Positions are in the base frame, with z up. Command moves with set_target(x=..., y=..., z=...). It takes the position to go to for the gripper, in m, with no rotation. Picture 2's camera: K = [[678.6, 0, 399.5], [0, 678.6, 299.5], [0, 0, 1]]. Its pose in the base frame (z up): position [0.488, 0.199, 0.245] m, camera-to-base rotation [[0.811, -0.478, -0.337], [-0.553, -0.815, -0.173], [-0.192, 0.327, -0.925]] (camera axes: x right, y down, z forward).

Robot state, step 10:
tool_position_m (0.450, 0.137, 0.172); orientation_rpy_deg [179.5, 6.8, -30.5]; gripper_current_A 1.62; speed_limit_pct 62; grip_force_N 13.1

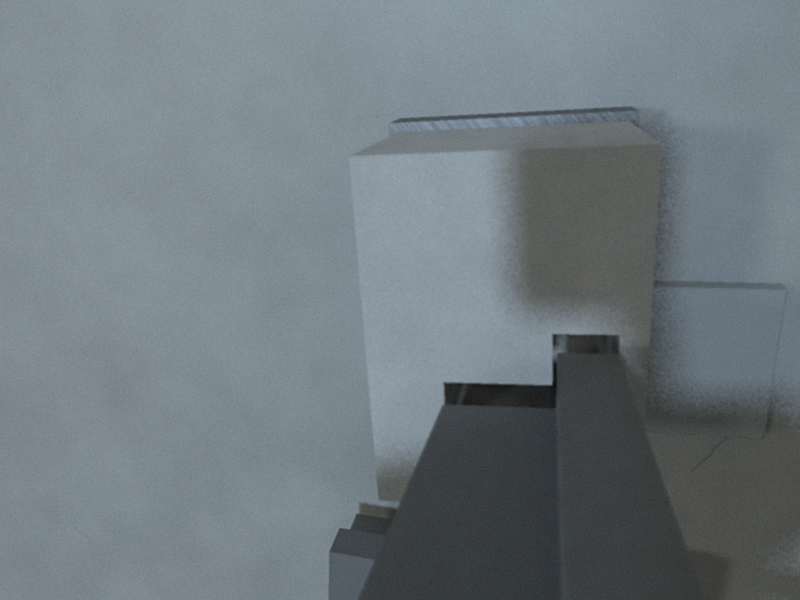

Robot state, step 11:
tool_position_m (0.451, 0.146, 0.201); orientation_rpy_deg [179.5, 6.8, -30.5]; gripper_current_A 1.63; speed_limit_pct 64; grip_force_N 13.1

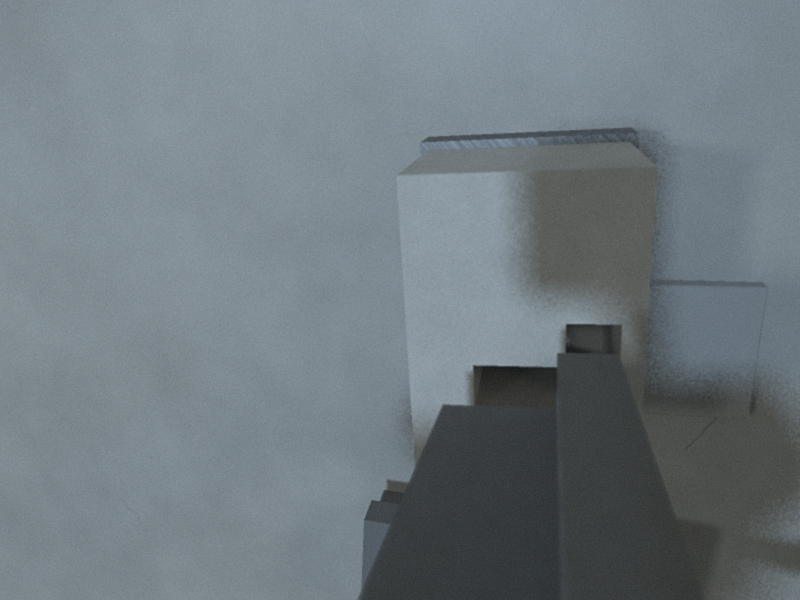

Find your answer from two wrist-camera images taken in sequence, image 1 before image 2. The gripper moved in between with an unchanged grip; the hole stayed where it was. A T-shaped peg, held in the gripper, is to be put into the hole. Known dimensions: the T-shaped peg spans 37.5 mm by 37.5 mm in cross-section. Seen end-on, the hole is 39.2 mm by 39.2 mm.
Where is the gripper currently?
(0.451, 0.146, 0.201)
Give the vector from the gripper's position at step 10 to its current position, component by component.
(0.001, 0.009, 0.029)
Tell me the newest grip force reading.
13.1 N
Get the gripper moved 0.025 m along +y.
set_target(x=0.451, y=0.171, z=0.201)
